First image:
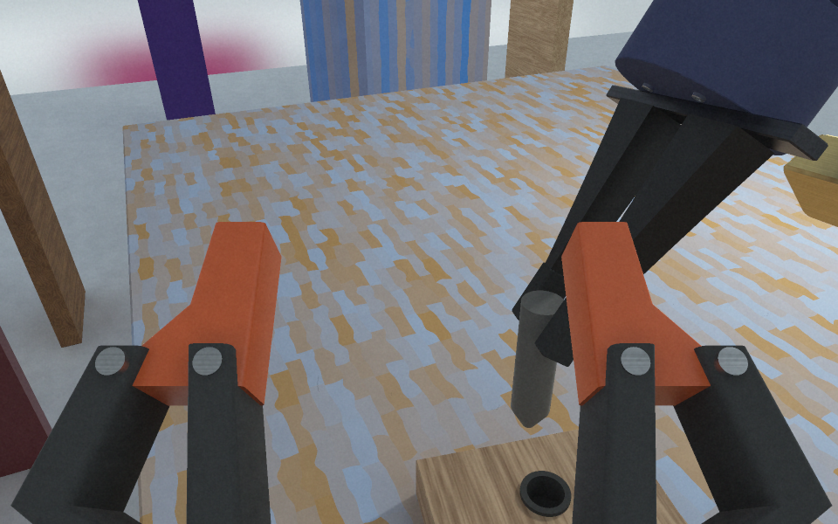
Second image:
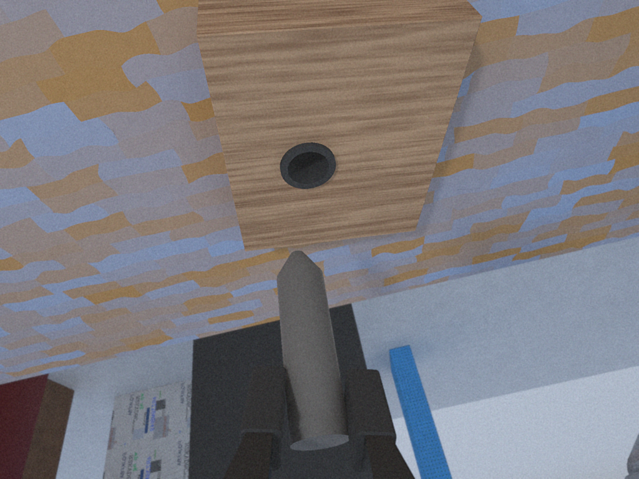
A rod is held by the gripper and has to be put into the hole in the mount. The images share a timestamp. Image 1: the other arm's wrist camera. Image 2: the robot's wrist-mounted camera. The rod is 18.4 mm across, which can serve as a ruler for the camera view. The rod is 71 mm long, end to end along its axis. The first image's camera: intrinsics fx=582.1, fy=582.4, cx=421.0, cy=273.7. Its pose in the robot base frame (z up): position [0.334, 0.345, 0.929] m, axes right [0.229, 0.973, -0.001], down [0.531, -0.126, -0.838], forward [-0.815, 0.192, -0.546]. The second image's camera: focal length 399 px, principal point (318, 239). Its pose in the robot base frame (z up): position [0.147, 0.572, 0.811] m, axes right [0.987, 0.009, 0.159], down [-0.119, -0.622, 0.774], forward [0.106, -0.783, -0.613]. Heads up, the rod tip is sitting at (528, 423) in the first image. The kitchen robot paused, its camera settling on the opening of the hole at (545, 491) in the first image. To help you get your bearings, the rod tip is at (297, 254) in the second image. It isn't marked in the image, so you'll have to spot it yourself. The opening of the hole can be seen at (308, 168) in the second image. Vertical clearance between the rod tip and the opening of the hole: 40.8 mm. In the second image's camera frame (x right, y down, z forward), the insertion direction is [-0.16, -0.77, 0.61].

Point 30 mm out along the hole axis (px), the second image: (318, 217)
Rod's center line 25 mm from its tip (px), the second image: (303, 308)
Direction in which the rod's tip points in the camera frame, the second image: [-0.13, -0.78, 0.62]
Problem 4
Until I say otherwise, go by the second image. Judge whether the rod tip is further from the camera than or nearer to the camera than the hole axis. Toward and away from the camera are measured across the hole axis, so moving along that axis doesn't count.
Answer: Further
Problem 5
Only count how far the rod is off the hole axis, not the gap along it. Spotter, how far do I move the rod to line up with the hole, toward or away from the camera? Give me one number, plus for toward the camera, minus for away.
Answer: +8.4 mm
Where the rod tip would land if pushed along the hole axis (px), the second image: (286, 186)
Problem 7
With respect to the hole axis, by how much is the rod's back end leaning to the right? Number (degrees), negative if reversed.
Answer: -1.6
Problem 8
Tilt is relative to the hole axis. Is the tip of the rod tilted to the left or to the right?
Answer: The tip is tilted to the right.
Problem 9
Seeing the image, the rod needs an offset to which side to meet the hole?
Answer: The right
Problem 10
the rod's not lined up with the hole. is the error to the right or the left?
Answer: to the left
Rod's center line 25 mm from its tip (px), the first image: (532, 384)
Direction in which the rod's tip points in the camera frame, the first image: [0.01, 0.85, 0.52]
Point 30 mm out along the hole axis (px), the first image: (552, 452)
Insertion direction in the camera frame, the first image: [0.00, 0.84, 0.55]
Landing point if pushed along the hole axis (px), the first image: (520, 478)
